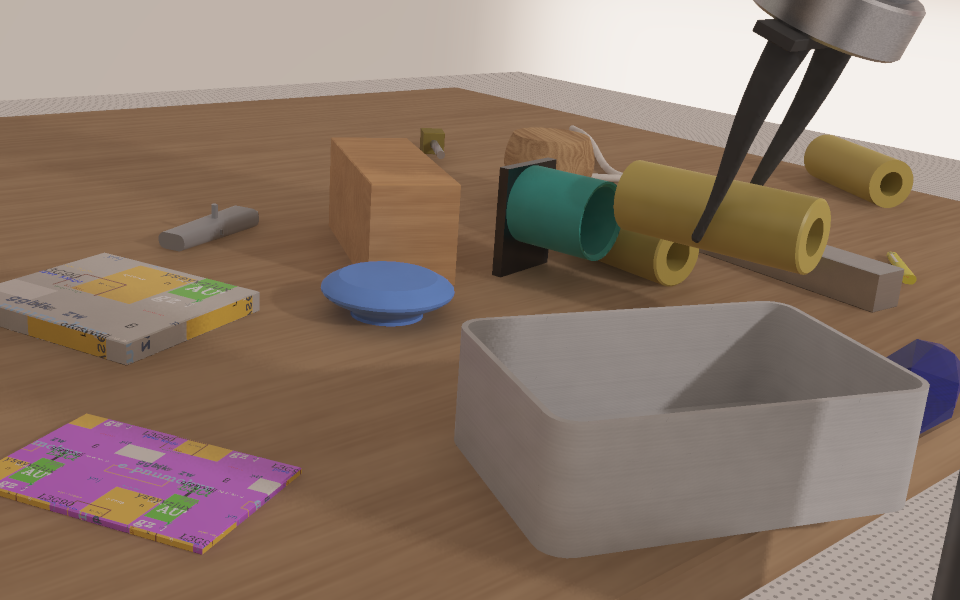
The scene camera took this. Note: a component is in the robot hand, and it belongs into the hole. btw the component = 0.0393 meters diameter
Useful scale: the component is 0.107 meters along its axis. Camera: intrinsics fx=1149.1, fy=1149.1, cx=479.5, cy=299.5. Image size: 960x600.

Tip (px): (633, 195)
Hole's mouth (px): (601, 221)
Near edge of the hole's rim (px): (584, 217)
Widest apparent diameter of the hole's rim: 70 px
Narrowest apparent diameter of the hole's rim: 35 px
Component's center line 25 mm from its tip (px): (672, 204)
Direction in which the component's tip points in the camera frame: [-0.78, -0.25, 0.58]
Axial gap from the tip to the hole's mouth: 18.2 mm

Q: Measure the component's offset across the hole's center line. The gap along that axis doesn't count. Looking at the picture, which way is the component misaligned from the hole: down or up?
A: Up

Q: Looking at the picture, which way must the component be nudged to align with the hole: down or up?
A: Down

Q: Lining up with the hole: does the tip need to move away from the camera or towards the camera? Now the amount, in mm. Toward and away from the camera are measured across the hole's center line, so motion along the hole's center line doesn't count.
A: 4.8 mm away

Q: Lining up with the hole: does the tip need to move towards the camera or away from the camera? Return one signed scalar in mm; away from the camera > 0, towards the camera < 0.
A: 4.8
